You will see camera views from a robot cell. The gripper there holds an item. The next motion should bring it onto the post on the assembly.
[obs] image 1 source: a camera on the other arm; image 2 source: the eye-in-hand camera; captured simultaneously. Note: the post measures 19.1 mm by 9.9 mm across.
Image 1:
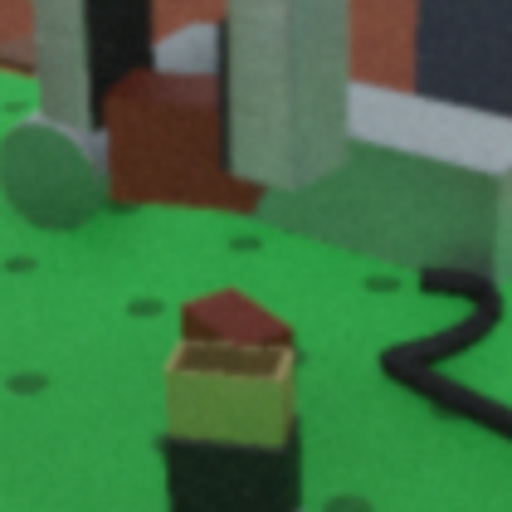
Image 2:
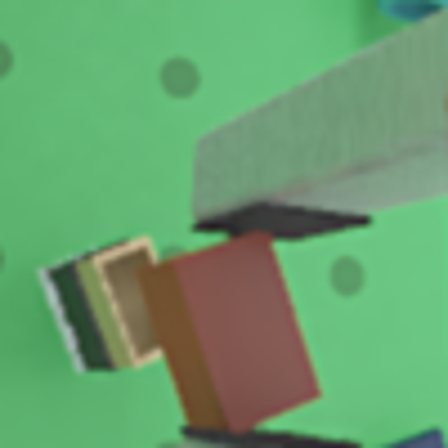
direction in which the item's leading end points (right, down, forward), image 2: [-0.42, -0.01, 0.91]
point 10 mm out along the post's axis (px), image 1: (226, 305)
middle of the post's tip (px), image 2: (141, 301)
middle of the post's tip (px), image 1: (229, 360)
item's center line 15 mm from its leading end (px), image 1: (190, 99)
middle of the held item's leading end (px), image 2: (202, 332)
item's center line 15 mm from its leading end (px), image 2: (245, 331)
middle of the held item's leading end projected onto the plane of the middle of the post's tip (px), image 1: (201, 351)
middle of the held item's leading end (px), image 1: (193, 191)

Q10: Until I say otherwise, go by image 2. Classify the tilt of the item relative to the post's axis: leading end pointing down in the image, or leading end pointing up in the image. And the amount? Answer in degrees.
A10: 0 deg
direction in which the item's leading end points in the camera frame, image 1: [-0.04, 0.92, 0.40]

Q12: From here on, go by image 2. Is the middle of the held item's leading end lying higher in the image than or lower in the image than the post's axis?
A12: lower

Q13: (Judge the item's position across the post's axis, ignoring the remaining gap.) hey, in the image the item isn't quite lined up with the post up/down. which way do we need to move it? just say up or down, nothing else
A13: up
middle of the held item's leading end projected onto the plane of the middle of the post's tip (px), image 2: (142, 335)

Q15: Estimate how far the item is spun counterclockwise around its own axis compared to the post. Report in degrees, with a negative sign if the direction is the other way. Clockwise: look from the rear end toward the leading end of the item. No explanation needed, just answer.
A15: -2
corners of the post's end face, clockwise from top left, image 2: (93, 257), (147, 236), (188, 344), (135, 367)

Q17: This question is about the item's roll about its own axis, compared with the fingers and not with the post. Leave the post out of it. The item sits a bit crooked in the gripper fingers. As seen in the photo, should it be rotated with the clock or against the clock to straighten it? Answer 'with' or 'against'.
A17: with
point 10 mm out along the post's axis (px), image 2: (160, 298)

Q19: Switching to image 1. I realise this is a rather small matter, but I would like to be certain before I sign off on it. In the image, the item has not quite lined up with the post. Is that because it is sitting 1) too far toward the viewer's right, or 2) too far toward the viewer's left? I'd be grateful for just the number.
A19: 2

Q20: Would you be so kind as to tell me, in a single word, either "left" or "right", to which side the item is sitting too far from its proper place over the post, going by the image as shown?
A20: left
